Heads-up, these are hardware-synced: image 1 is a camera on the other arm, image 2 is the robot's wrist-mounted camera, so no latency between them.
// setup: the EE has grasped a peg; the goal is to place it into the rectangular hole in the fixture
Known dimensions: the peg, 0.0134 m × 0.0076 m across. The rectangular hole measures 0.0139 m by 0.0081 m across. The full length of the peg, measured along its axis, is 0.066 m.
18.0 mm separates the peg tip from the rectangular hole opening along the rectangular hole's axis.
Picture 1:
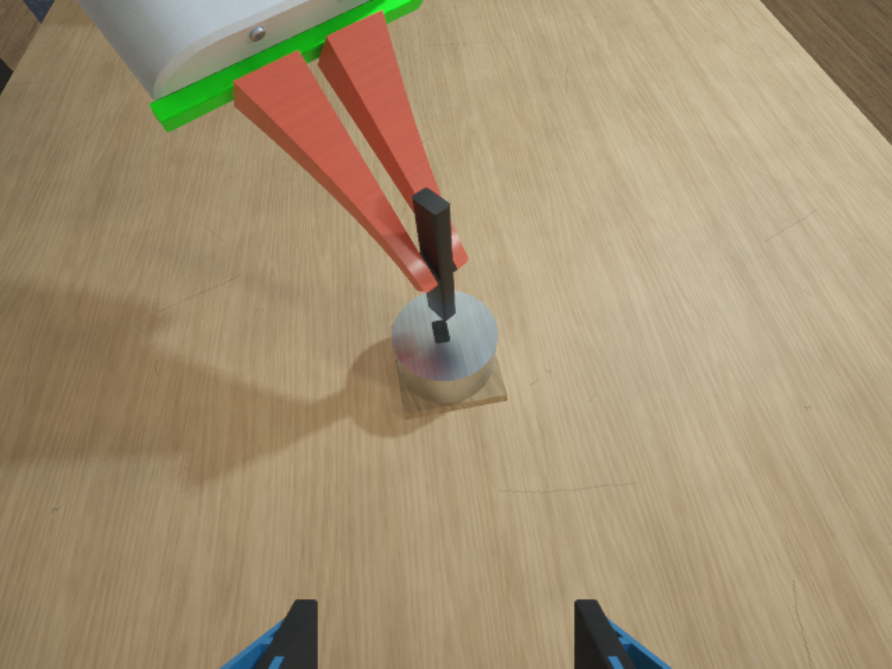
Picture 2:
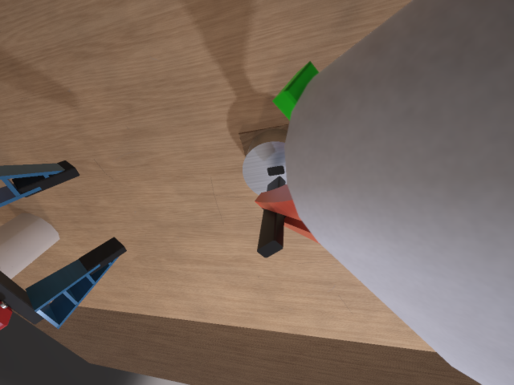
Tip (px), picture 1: [441, 309]
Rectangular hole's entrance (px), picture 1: [440, 331]
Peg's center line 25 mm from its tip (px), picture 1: [438, 275]
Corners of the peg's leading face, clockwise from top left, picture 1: [426, 305], [438, 296], [456, 312], [445, 322]
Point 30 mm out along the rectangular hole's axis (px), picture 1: [438, 297]
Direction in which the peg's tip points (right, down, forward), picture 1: [0.05, 0.52, 0.85]
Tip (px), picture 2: [276, 183]
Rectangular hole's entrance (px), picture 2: [275, 170]
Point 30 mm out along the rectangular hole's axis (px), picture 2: [273, 191]
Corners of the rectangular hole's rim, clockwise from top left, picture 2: [266, 167], [283, 165], [285, 173], [268, 176]
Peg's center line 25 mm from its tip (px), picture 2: [274, 203]
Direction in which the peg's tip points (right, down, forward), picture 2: [0.12, -0.55, 0.82]
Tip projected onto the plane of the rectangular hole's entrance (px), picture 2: [277, 172]
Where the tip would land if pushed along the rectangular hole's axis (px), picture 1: [443, 328]
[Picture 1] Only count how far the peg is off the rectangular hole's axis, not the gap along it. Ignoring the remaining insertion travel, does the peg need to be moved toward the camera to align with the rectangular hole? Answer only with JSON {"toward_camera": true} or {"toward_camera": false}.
{"toward_camera": true}
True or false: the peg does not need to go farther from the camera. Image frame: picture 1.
True
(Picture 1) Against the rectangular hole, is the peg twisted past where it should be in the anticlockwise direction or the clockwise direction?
anticlockwise
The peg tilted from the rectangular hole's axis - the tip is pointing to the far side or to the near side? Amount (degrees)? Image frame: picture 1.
Near side, 0.5 degrees
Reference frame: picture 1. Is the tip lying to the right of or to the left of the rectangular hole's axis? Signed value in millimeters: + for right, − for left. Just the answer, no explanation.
1
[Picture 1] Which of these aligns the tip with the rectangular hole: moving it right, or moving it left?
Left
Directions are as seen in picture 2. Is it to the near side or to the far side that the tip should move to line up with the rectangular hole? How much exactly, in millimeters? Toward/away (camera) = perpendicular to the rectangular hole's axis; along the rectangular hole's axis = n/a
Near side, 1 mm
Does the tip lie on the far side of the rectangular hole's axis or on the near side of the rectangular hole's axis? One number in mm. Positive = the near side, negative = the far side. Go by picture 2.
-1
